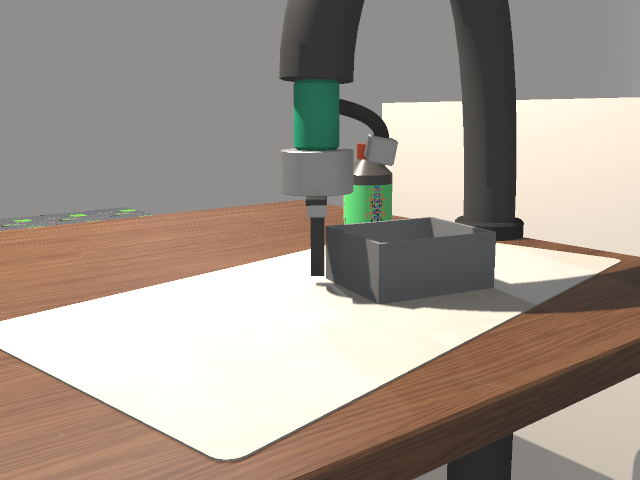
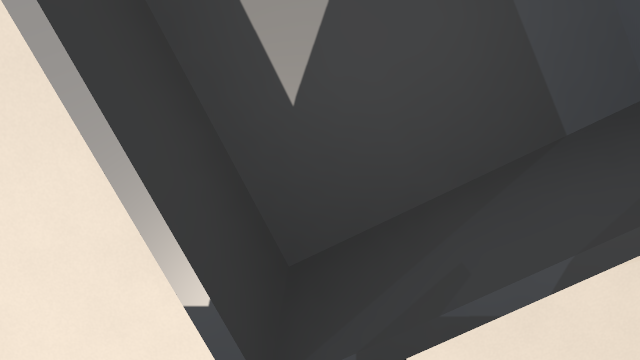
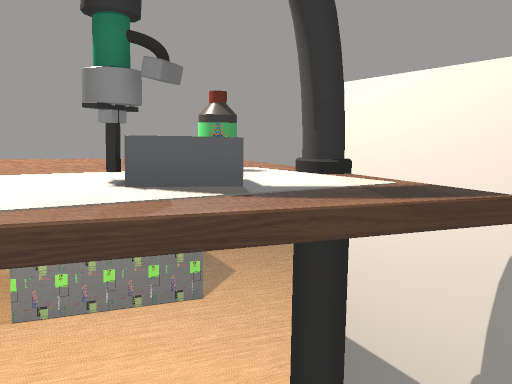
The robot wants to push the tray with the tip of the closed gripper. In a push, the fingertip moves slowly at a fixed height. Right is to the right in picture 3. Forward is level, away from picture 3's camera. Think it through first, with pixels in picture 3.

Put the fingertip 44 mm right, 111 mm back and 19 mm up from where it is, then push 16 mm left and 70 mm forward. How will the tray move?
Center of mass: (181, 165)
Path: (126, 161) to (127, 157)
Looking along the push, its line passes 60 mm left of the center of mass.
Pushing on the left turns it clockwise.
Answer: It slides, and turns clockwise by about 25° (seen from above).
